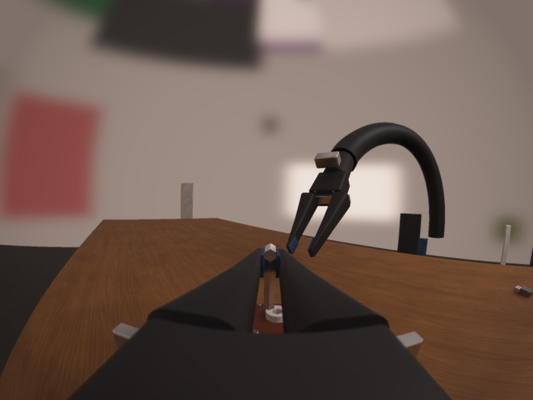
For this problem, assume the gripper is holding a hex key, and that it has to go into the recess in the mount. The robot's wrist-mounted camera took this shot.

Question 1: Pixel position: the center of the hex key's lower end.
[268, 307]
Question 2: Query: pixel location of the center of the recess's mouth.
[277, 310]
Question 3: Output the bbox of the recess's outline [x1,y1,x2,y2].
[272, 308, 282, 313]
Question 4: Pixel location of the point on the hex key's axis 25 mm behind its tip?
[269, 280]
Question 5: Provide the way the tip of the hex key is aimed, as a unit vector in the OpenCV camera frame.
[-0.02, 1.00, 0.00]
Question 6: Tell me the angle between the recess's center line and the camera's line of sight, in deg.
60
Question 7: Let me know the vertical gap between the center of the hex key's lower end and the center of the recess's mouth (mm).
13.0
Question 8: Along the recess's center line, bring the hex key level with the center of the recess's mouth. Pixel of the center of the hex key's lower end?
[268, 320]
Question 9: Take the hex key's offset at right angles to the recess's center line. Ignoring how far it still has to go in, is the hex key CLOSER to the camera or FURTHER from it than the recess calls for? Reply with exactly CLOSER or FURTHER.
CLOSER
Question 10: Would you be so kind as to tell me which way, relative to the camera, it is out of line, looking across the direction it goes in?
Toward the camera
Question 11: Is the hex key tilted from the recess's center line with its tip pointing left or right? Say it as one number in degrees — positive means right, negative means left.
0
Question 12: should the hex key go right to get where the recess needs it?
yes
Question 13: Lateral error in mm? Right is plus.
-7.4 mm
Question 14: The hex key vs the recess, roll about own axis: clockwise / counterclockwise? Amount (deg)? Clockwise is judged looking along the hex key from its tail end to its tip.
Hard to tell from this view: probably between 26° clockwise and 13° counterclockwise. I'd look again from closer, or from another side.
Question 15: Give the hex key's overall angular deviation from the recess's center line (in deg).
0
